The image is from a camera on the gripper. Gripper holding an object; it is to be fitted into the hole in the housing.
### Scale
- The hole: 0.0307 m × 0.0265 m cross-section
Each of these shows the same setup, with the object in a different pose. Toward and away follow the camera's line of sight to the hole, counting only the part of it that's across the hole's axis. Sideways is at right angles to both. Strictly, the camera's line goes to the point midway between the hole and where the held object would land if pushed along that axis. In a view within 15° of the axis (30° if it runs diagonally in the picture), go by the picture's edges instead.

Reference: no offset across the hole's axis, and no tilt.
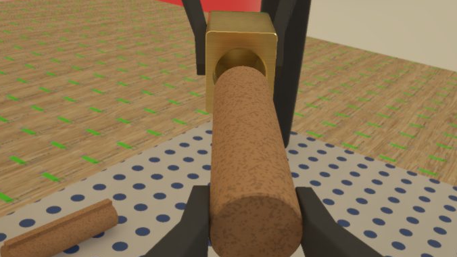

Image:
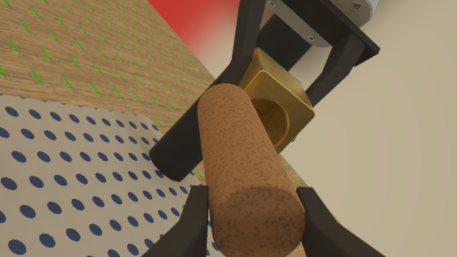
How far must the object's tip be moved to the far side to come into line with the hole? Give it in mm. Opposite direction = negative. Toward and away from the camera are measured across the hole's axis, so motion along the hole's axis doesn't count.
10.1
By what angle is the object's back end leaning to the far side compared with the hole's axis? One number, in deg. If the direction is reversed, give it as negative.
-2
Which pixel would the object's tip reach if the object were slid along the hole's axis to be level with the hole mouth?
(224, 109)
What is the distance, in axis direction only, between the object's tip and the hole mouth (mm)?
1.4

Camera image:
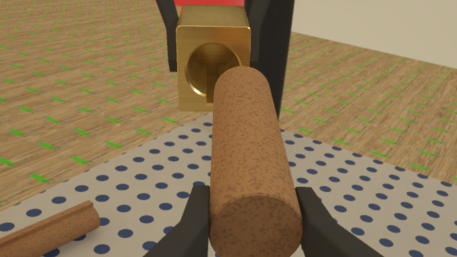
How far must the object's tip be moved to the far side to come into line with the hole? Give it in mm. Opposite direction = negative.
-5.7
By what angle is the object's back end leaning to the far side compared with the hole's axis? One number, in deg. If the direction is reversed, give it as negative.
0
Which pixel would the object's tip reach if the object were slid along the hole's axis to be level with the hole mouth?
(239, 79)
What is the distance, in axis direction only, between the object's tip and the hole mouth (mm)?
17.8

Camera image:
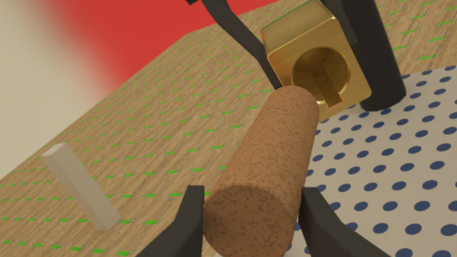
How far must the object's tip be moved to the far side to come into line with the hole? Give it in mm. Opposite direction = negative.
-7.7
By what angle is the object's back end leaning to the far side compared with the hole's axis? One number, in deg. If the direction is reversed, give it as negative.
-12
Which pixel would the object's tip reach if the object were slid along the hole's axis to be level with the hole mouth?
(289, 106)
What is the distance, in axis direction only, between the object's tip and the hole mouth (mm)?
7.9

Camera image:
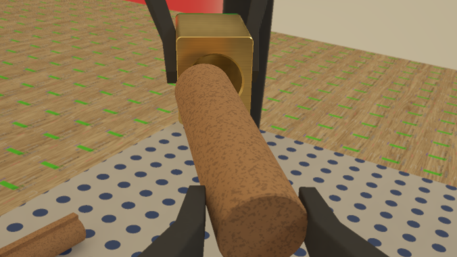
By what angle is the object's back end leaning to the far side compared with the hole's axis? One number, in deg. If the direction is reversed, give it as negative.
1
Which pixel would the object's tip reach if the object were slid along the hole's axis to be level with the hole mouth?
(201, 83)
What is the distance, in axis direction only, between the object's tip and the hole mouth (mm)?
9.1

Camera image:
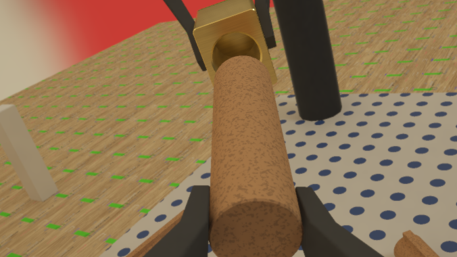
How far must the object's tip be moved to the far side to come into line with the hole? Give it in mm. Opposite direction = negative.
2.2
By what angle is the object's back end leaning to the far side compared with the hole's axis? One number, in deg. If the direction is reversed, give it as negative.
3
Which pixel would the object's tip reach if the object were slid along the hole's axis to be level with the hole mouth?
(239, 53)
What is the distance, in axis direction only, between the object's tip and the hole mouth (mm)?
46.3

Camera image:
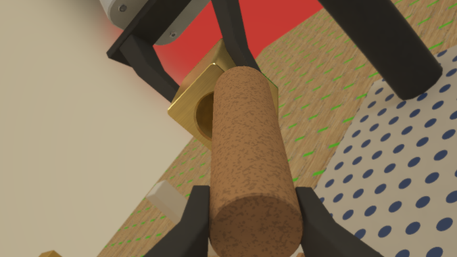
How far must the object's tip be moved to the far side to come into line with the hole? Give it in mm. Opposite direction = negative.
15.2
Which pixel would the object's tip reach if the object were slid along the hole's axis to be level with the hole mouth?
(242, 91)
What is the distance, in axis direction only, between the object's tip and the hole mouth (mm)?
1.4

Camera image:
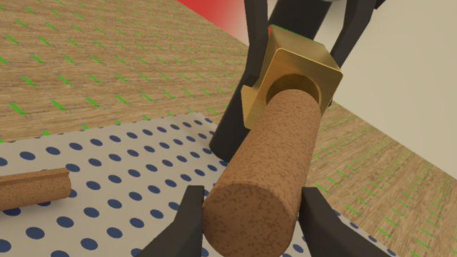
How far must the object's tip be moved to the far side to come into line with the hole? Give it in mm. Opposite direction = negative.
-2.4
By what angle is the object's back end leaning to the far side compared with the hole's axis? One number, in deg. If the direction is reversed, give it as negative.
-12
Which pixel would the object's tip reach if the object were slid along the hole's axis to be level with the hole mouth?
(290, 106)
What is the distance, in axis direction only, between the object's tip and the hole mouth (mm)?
11.7
